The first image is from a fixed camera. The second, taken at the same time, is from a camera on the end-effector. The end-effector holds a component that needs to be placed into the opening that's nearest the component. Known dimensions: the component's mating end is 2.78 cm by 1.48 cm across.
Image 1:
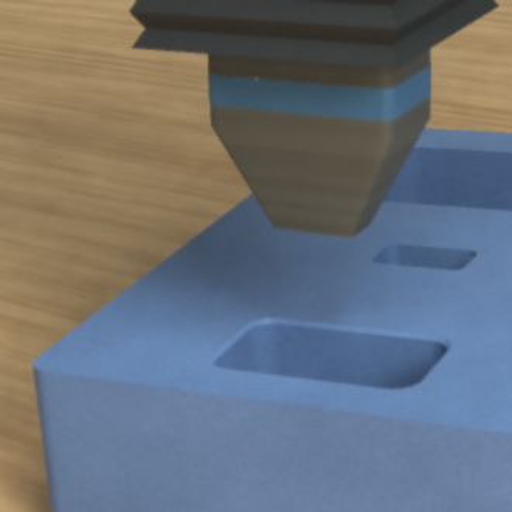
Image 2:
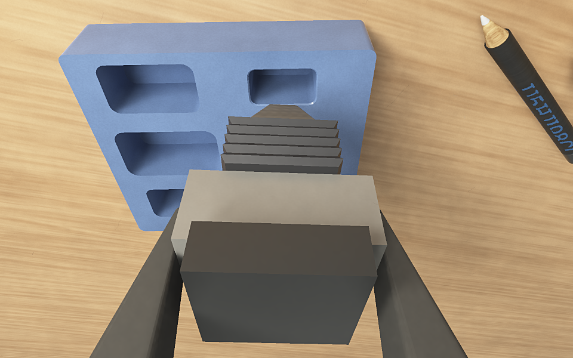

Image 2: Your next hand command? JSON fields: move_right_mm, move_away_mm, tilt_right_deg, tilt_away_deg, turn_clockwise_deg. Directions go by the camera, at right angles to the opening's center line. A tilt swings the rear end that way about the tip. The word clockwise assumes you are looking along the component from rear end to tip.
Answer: {"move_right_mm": 0.0, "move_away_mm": 0.7, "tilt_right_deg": 1, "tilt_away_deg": -1, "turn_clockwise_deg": -3}
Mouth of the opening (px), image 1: [329, 351]
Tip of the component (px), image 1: [321, 225]
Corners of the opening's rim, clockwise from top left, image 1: [205, 364], [258, 317], [453, 339], [409, 389]
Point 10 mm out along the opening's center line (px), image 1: [326, 288]
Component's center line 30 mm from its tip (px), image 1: [317, 14]
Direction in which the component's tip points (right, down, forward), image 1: [0.07, 0.90, 0.44]
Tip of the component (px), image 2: [282, 111]
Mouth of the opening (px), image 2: [282, 87]
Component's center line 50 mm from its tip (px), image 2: [280, 197]
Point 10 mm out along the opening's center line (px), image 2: [282, 99]
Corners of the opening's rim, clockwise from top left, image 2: [247, 70], [317, 69], [315, 104], [251, 105]
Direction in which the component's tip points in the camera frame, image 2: [0.00, -0.72, 0.69]
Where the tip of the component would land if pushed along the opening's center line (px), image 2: [282, 86]
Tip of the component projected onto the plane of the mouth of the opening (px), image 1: [328, 353]

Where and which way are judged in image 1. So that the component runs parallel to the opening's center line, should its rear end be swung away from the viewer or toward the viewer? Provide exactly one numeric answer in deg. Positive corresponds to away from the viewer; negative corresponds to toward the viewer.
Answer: 0
